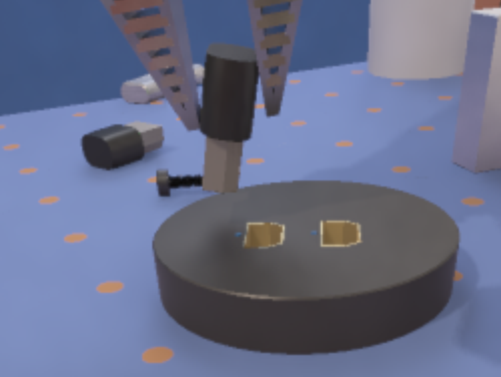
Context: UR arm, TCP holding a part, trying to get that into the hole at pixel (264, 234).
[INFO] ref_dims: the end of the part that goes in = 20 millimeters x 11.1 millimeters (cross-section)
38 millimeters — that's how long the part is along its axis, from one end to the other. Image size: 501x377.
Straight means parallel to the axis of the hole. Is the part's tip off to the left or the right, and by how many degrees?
The left, 10°
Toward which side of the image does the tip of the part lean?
Left
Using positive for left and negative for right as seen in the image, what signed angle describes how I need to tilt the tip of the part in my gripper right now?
-10°
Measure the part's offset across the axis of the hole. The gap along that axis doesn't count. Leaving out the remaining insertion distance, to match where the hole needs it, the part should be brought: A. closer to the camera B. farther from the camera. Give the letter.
A
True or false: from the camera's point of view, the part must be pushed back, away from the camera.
False
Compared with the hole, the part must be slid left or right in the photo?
Right
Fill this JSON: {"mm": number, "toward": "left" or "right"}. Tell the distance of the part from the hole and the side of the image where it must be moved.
{"mm": 12.9, "toward": "right"}
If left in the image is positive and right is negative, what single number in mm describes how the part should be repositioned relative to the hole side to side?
-12.9 mm
